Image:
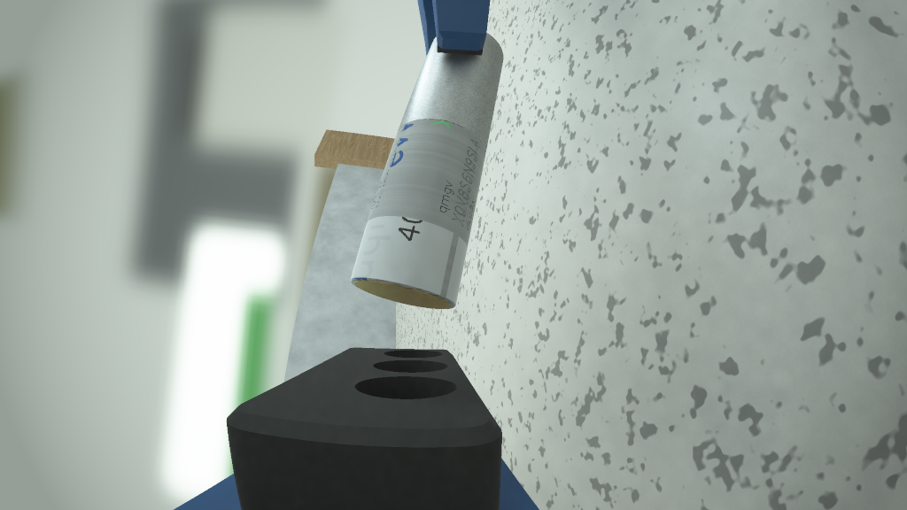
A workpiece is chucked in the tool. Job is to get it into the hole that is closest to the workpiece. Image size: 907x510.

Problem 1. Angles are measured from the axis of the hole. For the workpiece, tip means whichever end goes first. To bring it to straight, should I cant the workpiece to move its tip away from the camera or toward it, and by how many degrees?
Tip away from the camera, 7°

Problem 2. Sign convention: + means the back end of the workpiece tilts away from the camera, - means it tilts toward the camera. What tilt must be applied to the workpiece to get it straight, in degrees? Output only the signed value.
-7

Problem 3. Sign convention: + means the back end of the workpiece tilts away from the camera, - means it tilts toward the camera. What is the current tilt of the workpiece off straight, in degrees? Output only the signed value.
+7

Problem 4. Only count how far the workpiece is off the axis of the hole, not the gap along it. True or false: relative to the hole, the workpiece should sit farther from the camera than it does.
True

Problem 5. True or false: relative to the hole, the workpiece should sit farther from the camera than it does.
True

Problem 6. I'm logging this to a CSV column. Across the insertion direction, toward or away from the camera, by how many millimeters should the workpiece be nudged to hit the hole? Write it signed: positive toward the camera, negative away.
-8.1

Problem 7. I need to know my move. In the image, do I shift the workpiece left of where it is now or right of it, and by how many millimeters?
Right of it, 0.8 mm

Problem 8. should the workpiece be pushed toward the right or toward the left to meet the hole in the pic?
toward the right

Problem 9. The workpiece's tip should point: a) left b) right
b

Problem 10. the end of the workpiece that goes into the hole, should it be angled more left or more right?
right
